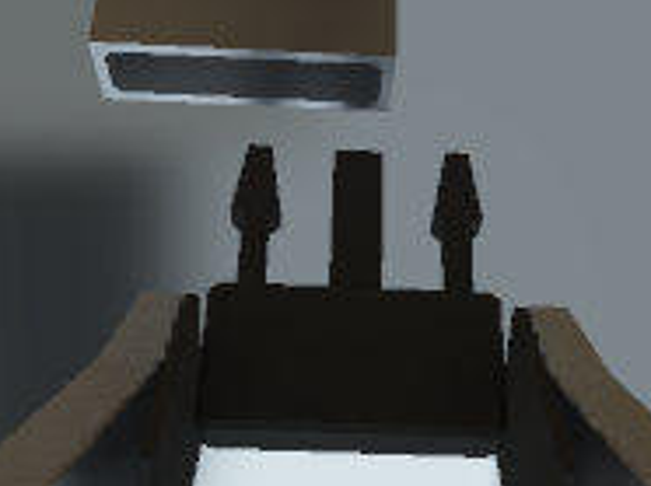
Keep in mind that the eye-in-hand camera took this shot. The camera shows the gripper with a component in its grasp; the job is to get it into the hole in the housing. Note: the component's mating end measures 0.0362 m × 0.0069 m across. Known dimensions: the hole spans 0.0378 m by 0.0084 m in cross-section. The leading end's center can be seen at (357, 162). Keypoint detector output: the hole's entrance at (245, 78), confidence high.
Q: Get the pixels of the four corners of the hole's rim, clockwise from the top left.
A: (102, 50), (383, 64), (379, 103), (113, 91)
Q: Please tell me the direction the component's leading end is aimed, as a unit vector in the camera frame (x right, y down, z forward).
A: [0.02, -0.90, 0.44]
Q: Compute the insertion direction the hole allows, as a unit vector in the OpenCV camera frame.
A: [0.02, -0.90, 0.44]
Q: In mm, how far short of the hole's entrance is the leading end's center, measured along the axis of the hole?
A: 3.9 mm
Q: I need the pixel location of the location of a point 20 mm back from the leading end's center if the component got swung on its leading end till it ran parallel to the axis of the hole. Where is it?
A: (354, 279)
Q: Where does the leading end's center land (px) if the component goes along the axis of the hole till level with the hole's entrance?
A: (358, 141)
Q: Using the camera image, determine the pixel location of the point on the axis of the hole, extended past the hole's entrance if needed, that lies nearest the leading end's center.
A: (243, 100)
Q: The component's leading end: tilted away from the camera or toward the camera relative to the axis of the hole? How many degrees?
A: 0 degrees
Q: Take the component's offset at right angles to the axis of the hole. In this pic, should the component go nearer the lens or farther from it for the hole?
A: Nearer
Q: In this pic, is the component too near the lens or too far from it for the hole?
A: Too far
